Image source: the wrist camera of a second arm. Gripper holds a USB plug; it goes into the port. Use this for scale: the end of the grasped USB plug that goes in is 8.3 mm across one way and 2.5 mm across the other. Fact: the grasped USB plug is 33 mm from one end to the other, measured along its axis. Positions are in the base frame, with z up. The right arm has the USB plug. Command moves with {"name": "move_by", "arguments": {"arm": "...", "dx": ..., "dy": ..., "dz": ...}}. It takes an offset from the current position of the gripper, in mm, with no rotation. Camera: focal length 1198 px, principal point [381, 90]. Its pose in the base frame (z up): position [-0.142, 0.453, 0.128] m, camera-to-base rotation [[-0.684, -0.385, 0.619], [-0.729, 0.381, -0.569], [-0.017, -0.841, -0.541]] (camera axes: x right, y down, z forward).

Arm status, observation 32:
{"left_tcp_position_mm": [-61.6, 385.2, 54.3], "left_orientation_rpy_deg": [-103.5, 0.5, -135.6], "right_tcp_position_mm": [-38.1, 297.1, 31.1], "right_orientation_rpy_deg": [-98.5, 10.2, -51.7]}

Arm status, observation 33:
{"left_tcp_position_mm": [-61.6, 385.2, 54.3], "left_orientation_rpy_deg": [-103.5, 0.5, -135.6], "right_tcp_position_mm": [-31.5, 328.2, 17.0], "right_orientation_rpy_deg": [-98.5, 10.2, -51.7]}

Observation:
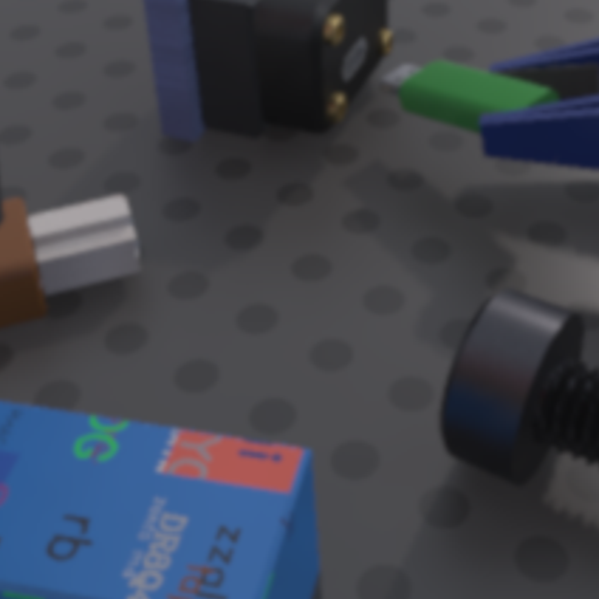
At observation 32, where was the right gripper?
[-38.1, 297.1, 31.1]
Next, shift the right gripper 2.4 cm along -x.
{"name": "move_by", "arguments": {"arm": "right", "dx": -24.0, "dy": 0.0, "dz": 0.0}}
